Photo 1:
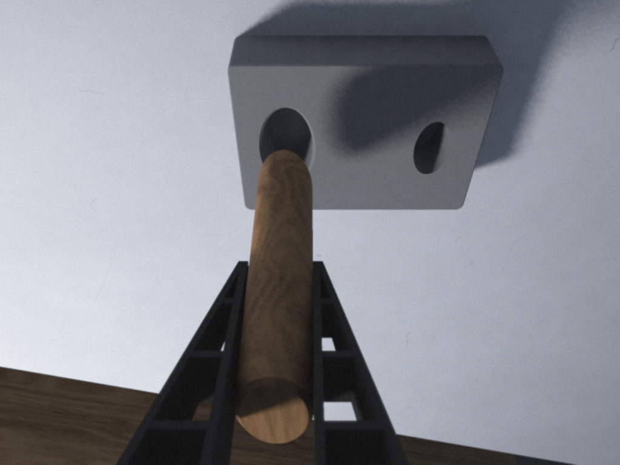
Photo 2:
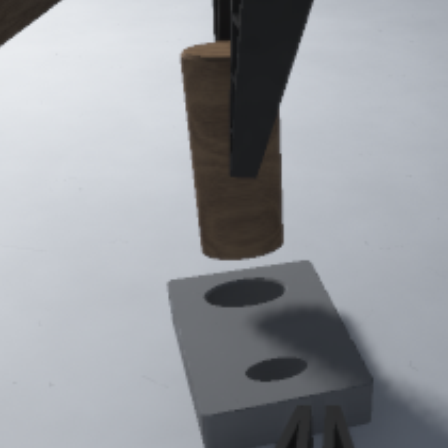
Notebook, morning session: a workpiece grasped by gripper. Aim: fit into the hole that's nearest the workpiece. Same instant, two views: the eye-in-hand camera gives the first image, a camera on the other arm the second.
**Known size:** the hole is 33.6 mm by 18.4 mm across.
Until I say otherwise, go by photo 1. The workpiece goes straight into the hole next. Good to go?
Yes. It's lined up and straight, so guide it straight in.
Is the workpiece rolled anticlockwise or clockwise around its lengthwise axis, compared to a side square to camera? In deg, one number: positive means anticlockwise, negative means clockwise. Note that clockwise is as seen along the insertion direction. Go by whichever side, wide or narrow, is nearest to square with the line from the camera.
4.2
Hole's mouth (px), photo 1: (287, 149)
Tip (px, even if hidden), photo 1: (285, 187)
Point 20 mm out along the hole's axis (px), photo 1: (285, 185)
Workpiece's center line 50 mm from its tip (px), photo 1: (279, 312)
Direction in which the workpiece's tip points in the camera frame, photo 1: [0.00, -0.72, 0.69]
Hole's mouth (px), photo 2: (246, 292)
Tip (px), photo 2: (243, 248)
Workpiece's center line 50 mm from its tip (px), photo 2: (234, 129)
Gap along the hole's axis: 21.1 mm
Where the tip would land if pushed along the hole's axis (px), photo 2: (246, 292)
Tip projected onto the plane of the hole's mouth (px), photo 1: (287, 149)
